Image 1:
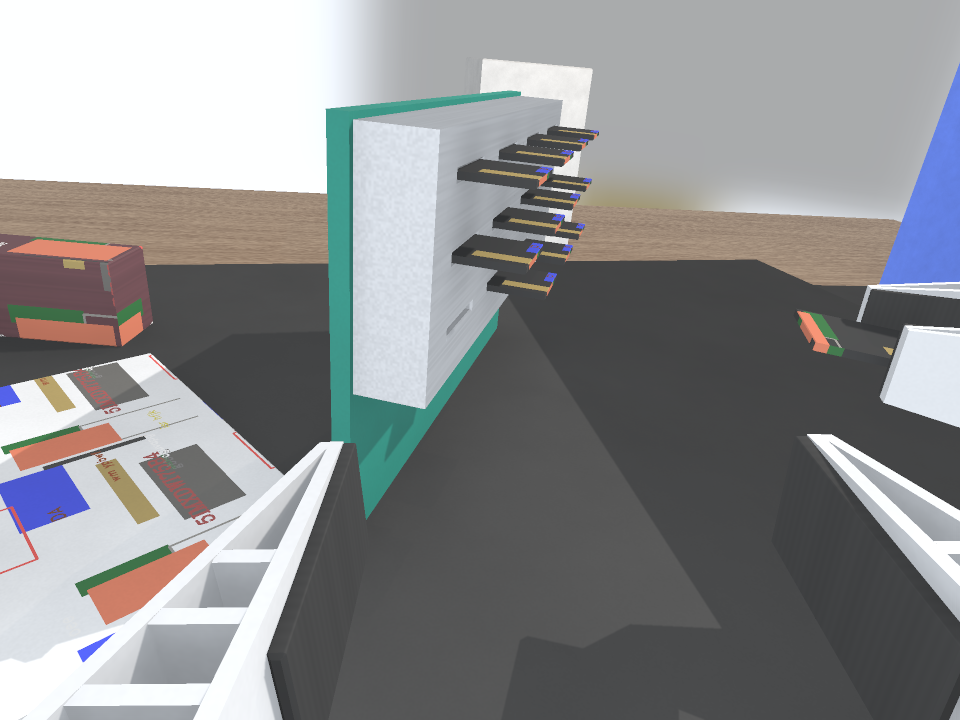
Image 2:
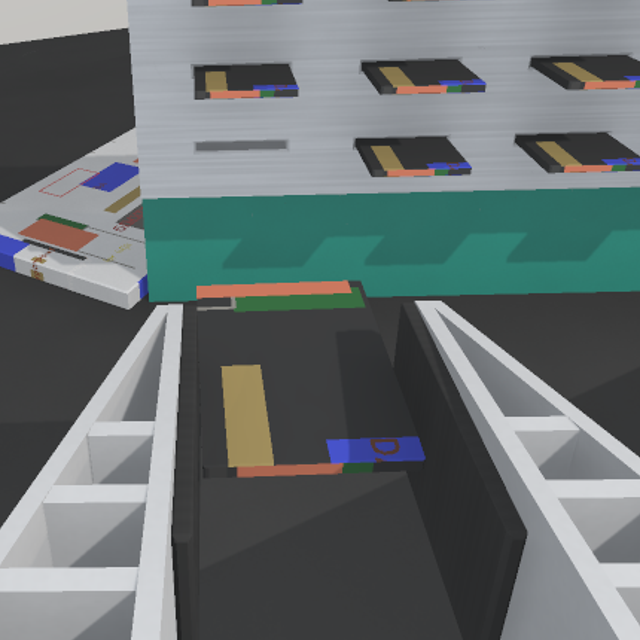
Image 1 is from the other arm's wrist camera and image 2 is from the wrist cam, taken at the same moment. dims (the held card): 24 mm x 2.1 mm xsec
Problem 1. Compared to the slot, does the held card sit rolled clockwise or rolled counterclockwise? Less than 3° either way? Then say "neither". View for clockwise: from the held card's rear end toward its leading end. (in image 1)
neither
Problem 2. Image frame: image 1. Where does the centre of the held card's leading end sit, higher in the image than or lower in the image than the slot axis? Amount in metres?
0.013 m higher
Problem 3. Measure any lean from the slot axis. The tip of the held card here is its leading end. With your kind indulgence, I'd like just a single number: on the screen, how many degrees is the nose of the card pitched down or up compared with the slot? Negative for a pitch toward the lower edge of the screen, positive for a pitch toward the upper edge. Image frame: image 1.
+3°
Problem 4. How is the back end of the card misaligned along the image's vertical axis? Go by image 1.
Tilted down
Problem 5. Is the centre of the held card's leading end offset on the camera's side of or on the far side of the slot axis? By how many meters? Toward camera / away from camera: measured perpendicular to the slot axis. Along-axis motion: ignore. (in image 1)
0.004 m to the camera's side
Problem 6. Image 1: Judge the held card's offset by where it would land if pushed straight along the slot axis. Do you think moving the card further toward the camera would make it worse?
Yes
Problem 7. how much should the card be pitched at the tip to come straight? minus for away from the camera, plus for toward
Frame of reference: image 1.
-2°
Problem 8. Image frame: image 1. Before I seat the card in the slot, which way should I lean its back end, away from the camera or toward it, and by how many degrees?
Toward the camera, by 2 degrees.
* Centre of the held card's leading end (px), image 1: (803, 328)
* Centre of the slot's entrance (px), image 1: (460, 319)
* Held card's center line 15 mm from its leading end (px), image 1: (867, 341)
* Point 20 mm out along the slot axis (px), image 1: (528, 331)
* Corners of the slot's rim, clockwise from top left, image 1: (472, 301), (471, 309), (446, 338), (447, 330)
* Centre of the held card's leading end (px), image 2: (278, 288)
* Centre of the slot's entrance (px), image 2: (241, 146)
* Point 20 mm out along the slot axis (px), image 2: (245, 178)
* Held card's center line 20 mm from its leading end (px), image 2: (297, 387)
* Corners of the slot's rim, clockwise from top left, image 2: (195, 143), (287, 141), (286, 149), (195, 152)
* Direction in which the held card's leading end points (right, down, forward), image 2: [-0.02, -0.53, 0.85]
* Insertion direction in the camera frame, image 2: [0.00, -0.47, 0.88]
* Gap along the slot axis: 0.088 m
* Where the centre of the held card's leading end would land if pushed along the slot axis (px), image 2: (242, 97)
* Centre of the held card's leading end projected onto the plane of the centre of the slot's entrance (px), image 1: (464, 272)
